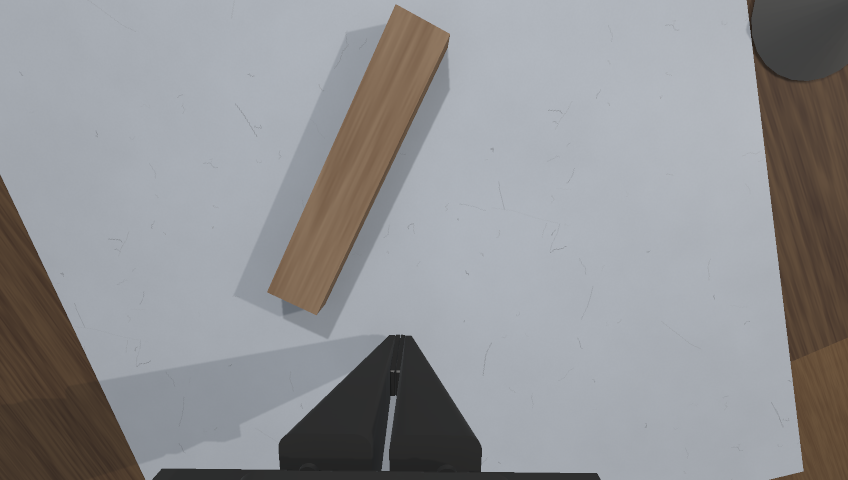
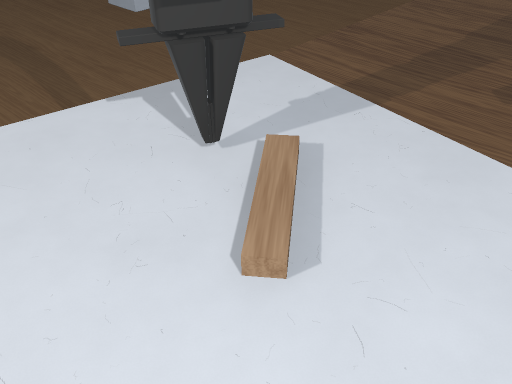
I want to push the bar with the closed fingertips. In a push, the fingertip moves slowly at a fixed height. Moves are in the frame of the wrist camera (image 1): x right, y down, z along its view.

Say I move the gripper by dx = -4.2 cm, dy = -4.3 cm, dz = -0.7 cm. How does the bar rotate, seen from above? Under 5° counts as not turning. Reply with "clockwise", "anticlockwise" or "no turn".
clockwise
